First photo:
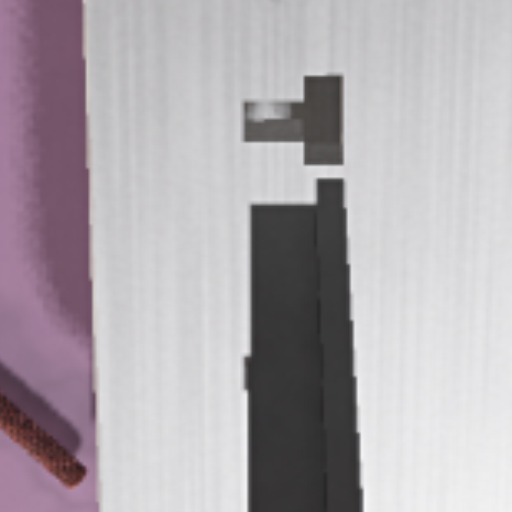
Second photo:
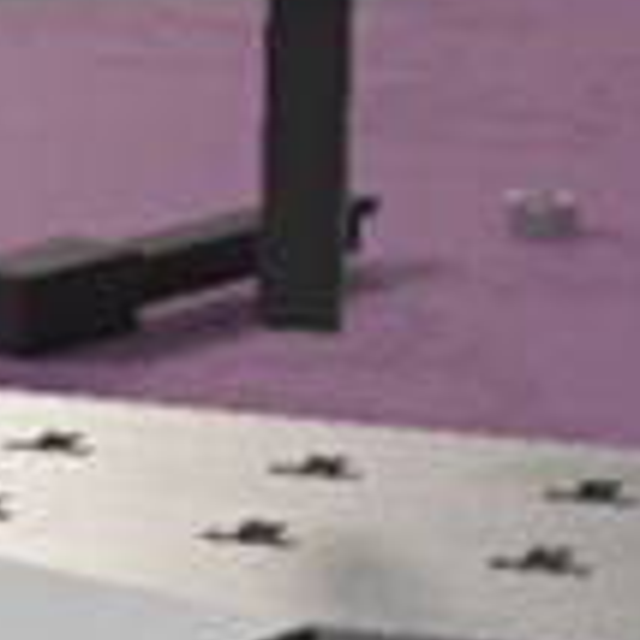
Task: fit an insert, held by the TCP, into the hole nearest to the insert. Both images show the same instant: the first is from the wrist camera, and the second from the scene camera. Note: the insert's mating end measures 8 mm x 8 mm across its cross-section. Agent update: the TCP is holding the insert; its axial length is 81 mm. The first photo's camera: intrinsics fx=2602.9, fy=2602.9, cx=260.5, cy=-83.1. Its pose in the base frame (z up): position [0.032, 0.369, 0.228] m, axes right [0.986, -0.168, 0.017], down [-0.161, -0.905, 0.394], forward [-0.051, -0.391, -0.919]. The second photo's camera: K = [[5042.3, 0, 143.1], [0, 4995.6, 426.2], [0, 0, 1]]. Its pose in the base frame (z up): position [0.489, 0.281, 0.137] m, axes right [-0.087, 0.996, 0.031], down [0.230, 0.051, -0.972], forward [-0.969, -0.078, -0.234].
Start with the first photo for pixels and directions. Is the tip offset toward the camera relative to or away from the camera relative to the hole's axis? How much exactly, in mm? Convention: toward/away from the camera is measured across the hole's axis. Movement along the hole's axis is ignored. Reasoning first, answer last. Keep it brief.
The first photo: tip at (296,218), hole at (292,120)
The second photo: tip at (305,324), hole at (321,466)
Let g be the gap along the axis, d the offset away from the first photo's camera, and s the offset to the right in the first photo
s ≈ -0.2 mm
In the first photo it looks 8.3 mm out along the axis: 0.47 g + 0.89 d = 8.3
In the second photo it looks 13.6 mm out along the axis: 0.97 g + 0.04 d - 0.24 s = 13.6
Solving: g = 13.9 mm, d = 2.0 mm
Final answer: 2.0 mm away

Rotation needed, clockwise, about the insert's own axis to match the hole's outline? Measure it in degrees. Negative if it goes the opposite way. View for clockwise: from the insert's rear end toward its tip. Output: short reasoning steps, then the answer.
Across its tip, its midline runs from (249,218) to (343,218)
Matched to the hole, that would run from (249,218) to (343,218)
So it's rolled about 0°
Final answer: 0

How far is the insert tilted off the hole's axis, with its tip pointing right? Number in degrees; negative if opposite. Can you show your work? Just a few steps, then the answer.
Tip at (296,218)
30 mm back along its center line: (301,423)
If it were straight, that would be at (308,419)
The difference has a component of 7.1 px left
At about 13.39 px/mm, that's 7.1 / 13.39 = 0.5 mm
Its rear end leans asin(0.5 / 30) = 1° that way, so its tip points right
Final answer: 1

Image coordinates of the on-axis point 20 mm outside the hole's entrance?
(299,233)

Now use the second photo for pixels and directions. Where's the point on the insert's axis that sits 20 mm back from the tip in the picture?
(312,119)

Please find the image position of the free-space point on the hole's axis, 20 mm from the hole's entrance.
(330,264)

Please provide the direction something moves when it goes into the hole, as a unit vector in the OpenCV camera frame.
[-0.03, 0.97, 0.23]

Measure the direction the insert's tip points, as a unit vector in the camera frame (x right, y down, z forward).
[-0.02, 0.98, 0.21]

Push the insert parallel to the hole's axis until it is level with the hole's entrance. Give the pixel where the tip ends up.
(300,464)

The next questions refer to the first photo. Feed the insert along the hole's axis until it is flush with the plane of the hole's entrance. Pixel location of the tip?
(292,141)

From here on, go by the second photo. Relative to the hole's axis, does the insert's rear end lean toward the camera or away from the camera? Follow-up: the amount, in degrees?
1° away

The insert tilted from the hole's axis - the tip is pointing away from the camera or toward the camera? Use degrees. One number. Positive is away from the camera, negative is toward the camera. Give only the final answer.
-1
